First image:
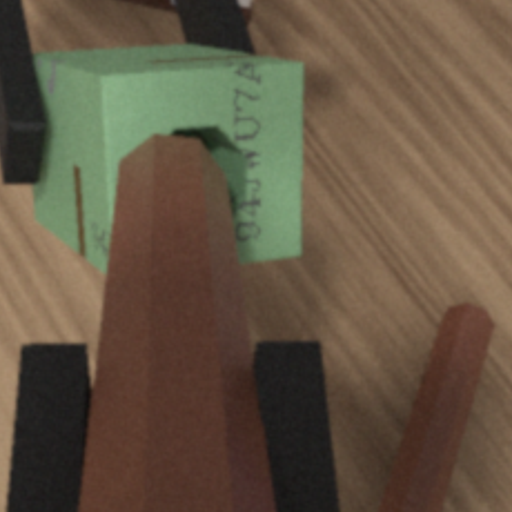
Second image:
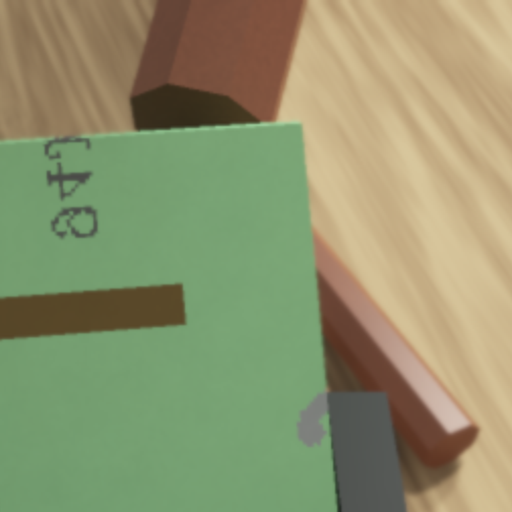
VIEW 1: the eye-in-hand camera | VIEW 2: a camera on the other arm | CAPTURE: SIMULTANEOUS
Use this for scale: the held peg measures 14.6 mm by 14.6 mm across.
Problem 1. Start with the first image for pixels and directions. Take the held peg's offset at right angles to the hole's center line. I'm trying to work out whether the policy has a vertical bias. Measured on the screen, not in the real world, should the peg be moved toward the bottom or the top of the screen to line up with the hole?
Top

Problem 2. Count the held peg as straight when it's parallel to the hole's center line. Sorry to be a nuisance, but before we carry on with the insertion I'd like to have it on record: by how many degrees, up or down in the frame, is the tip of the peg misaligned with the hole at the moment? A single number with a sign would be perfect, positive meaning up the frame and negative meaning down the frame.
+16°

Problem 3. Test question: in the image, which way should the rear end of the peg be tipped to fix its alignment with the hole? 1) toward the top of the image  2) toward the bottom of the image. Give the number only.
1

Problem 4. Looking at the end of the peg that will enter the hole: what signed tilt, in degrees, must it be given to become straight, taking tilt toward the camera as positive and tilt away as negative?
15°

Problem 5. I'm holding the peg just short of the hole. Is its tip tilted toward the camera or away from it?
Away from the camera.

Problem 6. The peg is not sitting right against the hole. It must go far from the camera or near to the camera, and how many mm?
Far from the camera, by 6 mm.

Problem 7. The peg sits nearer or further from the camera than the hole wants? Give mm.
Nearer, 6 mm.

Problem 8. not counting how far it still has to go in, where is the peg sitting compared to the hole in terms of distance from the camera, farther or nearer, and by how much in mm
nearer, 6 mm
